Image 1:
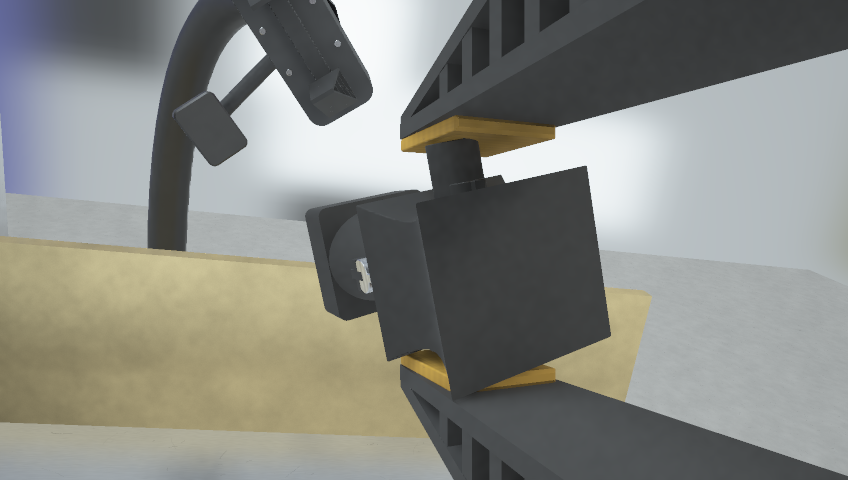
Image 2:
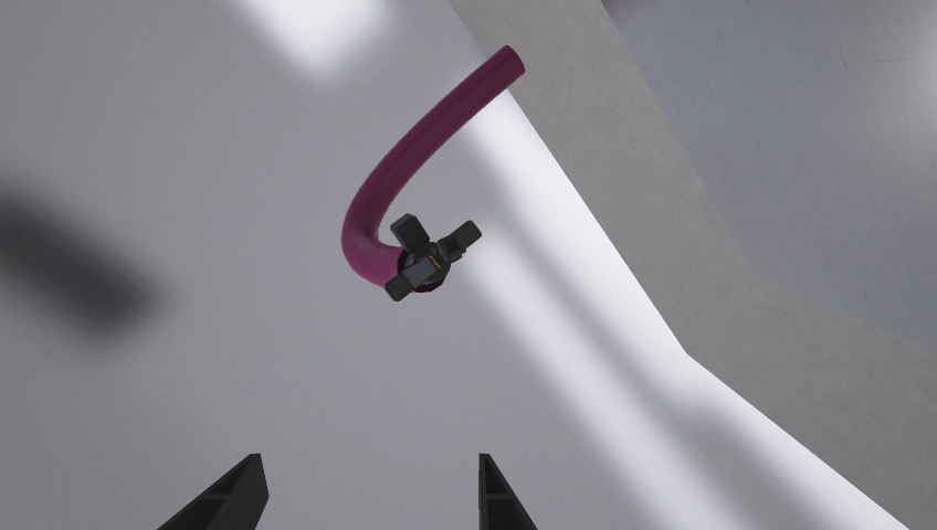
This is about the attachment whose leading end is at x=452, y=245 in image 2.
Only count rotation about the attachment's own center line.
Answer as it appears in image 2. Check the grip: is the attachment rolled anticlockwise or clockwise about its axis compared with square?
Clockwise
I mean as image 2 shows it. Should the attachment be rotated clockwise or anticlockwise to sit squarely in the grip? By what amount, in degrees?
13.0° anticlockwise
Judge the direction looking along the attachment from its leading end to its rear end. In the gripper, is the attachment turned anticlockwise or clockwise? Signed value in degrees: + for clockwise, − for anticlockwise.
13.0
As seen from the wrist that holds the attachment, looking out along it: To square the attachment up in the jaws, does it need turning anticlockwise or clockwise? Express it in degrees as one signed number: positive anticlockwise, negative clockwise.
-13.0
